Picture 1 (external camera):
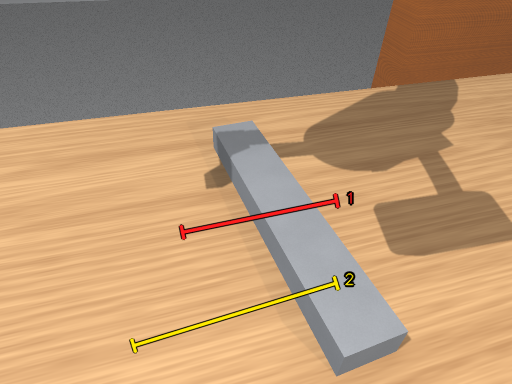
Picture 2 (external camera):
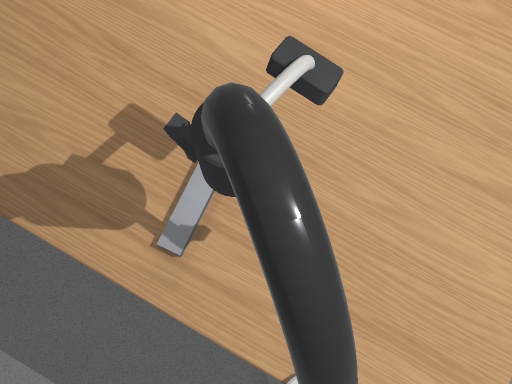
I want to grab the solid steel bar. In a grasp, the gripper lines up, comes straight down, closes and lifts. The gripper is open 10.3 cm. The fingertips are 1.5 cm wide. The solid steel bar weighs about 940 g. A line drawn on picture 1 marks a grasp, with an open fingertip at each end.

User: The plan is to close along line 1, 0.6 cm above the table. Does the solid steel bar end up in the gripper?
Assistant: Yes.
